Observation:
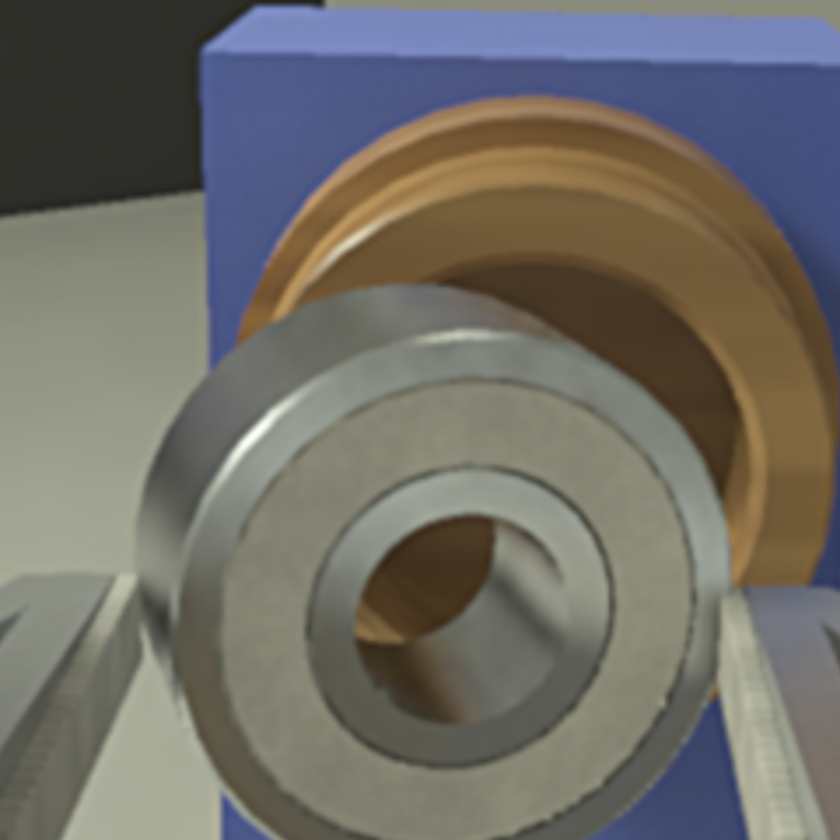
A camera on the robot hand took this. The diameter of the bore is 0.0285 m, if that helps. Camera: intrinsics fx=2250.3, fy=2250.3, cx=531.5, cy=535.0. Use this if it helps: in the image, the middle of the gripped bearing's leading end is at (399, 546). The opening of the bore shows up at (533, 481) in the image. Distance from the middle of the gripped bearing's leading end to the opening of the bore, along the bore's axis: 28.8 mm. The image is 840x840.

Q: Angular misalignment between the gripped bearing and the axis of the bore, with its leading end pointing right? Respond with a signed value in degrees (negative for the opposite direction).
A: -17

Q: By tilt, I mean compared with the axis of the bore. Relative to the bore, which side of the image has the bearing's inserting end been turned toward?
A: Left
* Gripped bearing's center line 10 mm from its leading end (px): (450, 605)
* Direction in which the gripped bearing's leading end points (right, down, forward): [-0.30, -0.28, 0.91]
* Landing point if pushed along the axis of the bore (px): (425, 403)

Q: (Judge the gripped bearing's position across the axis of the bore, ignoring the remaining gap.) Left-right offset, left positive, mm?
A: 7 mm

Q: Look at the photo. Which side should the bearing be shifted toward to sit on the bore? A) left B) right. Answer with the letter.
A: B
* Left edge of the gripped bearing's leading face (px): (133, 547)

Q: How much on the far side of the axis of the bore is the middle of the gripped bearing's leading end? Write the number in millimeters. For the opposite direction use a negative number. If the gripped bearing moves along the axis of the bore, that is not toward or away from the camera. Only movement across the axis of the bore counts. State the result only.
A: -5

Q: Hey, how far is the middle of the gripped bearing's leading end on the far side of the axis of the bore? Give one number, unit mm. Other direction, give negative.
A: -5

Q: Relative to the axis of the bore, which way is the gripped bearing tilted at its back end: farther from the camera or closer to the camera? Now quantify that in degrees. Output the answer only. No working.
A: Closer, 3°
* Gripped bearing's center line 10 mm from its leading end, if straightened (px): (387, 614)
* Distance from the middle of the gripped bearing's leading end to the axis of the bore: 9 mm
